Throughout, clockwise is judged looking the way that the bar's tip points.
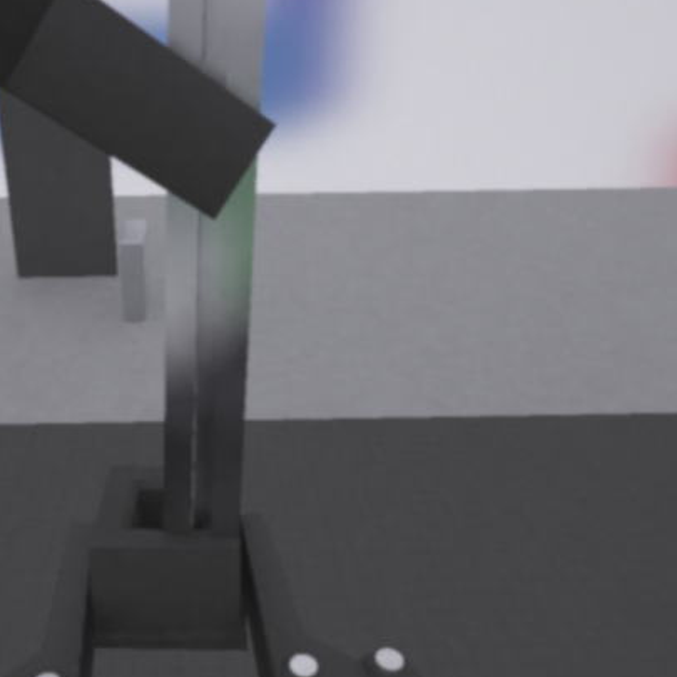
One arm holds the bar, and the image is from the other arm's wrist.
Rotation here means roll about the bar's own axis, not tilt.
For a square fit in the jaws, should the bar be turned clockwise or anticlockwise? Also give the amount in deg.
14.4 degrees anticlockwise
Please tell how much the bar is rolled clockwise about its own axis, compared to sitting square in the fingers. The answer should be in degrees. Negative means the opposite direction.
14.4
